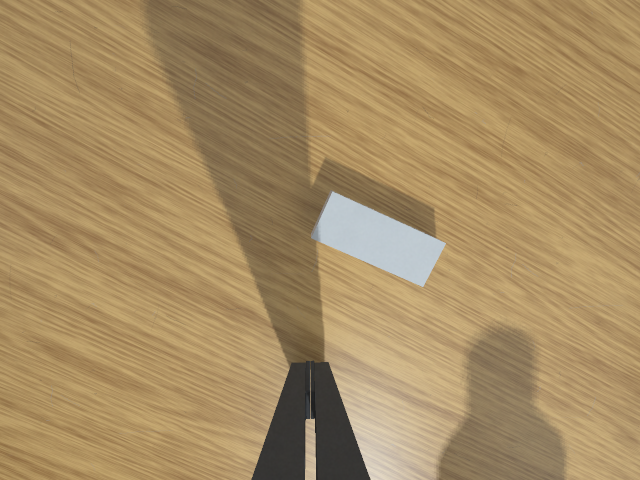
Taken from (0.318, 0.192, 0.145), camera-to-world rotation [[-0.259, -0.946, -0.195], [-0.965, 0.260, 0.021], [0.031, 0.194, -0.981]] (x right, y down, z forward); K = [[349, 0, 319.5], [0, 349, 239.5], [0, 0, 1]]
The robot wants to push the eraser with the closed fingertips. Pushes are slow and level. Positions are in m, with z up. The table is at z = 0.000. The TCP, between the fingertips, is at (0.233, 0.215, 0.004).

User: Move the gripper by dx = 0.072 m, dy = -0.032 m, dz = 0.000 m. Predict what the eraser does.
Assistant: It slides, and turns clockwise by about 45° (seen from above).

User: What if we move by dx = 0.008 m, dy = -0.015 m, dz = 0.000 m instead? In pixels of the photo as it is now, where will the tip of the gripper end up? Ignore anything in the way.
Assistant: (338, 348)

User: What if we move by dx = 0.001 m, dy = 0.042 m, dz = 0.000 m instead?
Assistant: (217, 394)

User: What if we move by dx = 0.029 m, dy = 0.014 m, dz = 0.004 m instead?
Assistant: (258, 326)

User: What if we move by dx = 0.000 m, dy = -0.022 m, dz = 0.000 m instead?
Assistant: (357, 360)
